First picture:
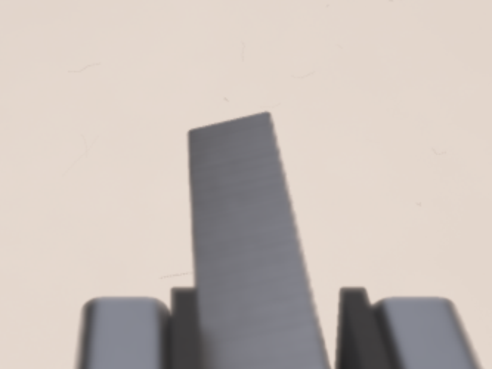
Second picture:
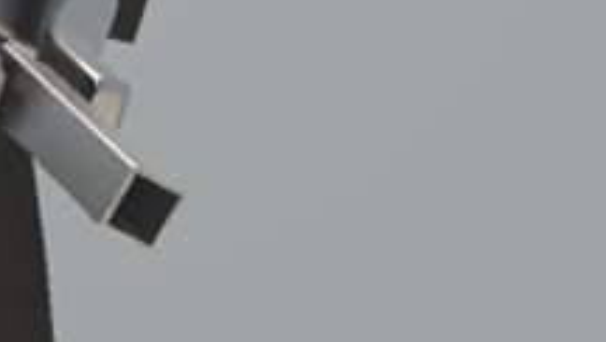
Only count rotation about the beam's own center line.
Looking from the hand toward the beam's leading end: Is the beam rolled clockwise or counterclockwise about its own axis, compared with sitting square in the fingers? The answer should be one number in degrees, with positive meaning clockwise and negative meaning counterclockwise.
-14

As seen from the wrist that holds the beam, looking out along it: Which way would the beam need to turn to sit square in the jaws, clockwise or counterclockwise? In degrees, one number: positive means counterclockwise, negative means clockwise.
-14

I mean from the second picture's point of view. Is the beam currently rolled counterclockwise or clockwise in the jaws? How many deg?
clockwise, 14 degrees

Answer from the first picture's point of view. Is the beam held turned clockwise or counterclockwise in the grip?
counterclockwise
